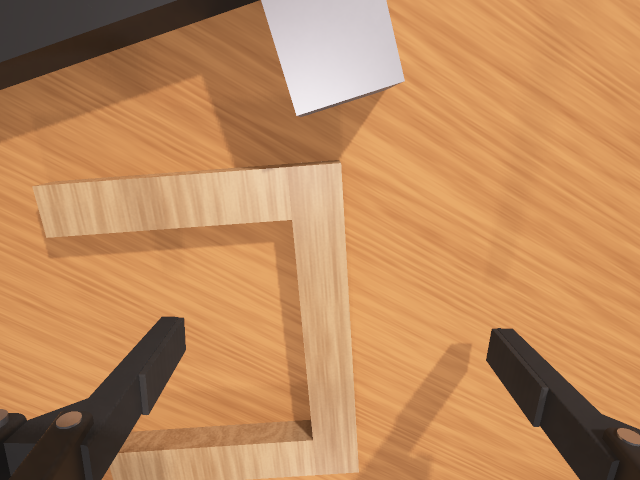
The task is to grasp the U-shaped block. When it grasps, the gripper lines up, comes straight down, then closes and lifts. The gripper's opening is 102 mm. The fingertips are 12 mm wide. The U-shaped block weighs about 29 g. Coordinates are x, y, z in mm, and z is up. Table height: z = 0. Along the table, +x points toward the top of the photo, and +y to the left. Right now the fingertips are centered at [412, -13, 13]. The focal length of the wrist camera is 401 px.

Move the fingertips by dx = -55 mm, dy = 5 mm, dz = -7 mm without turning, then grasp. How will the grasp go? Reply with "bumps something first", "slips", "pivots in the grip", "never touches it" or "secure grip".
bumps something first

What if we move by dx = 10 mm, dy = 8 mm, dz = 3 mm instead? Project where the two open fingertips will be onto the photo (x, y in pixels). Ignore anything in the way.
[155, 309] and [472, 320]
